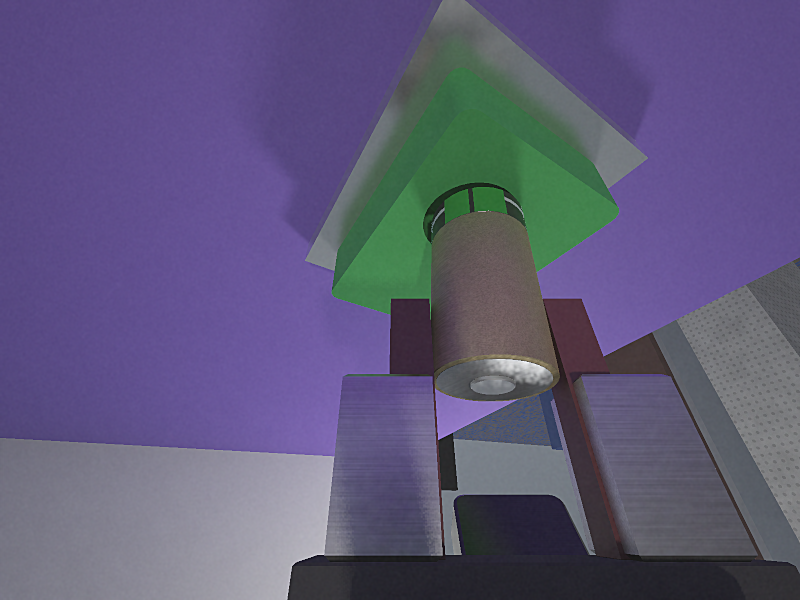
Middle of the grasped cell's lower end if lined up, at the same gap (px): [470, 224]
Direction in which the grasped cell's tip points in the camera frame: [0.06, -0.82, 0.57]
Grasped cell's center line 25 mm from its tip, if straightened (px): [486, 277]
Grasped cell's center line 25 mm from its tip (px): [481, 276]
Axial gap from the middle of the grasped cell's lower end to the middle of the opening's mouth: 1.1 mm
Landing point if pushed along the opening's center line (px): [475, 222]

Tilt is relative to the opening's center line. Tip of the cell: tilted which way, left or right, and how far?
3.3° to the right

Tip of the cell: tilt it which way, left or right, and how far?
3.3° to the left
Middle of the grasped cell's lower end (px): [476, 224]

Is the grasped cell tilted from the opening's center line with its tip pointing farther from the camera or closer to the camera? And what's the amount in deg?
1.2° farther

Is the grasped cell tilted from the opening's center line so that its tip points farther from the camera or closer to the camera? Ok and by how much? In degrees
1.2° farther
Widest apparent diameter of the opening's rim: 97 px
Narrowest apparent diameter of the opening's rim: 70 px
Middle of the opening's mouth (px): [470, 222]
